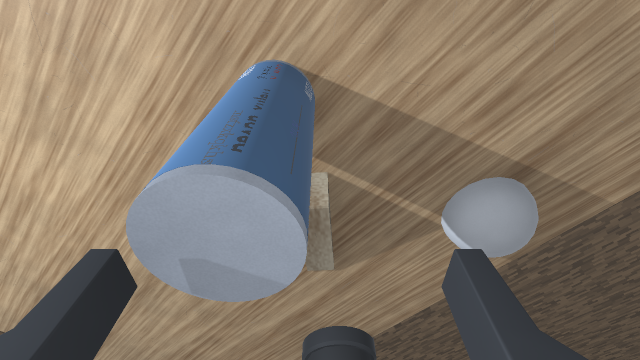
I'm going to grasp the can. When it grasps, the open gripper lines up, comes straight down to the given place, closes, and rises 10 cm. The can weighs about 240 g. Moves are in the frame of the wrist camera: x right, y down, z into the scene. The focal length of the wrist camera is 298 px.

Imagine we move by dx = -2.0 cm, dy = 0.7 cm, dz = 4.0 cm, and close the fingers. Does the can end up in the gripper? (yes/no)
no

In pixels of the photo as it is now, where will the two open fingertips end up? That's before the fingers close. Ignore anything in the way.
(140, 257) and (359, 257)

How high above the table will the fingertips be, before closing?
11.0 cm

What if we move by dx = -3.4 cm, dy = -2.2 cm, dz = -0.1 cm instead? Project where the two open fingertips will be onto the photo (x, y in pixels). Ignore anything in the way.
(10, 194) and (331, 194)

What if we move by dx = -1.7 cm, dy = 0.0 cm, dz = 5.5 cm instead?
(166, 234) and (361, 234)

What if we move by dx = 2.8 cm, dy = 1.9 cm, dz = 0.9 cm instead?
(233, 320) and (522, 321)

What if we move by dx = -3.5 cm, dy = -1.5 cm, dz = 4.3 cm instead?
(111, 206) and (324, 206)
